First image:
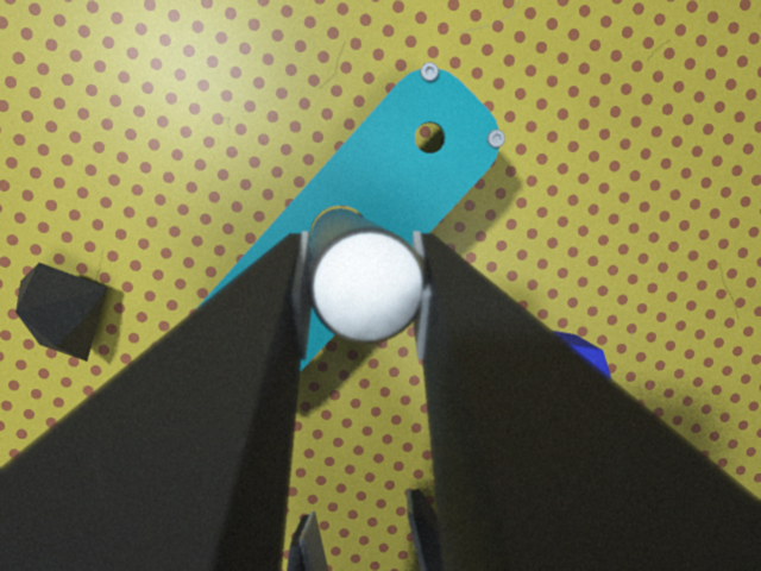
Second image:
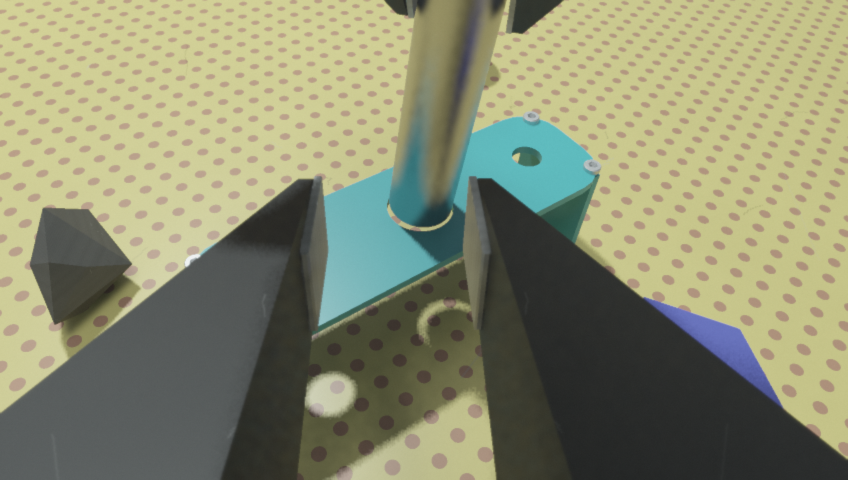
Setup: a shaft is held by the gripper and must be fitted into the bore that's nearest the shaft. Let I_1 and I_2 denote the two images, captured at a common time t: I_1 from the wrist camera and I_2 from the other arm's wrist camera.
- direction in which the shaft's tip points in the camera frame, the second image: [-0.13, 0.61, 0.78]

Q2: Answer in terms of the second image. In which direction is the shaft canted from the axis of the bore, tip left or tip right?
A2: left

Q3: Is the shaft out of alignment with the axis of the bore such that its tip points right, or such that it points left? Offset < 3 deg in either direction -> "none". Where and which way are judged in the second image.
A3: left
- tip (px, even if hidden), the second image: x=420, y=204
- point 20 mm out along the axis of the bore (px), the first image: x=337, y=239

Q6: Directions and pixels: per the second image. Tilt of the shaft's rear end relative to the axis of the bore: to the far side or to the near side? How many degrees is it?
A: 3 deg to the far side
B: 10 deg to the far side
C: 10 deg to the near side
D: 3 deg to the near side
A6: D

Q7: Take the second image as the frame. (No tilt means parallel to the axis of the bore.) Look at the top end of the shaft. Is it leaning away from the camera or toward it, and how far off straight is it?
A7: Toward the camera, 3 degrees
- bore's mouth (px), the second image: x=420, y=206
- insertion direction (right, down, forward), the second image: [-0.05, 0.66, 0.75]
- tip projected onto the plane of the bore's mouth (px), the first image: x=340, y=237
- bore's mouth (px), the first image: x=340, y=236
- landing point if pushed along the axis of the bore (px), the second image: x=419, y=207
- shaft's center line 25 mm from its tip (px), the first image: x=344, y=244
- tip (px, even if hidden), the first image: x=340, y=237
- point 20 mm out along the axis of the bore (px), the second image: x=423, y=160
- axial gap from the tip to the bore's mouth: 1.1 mm
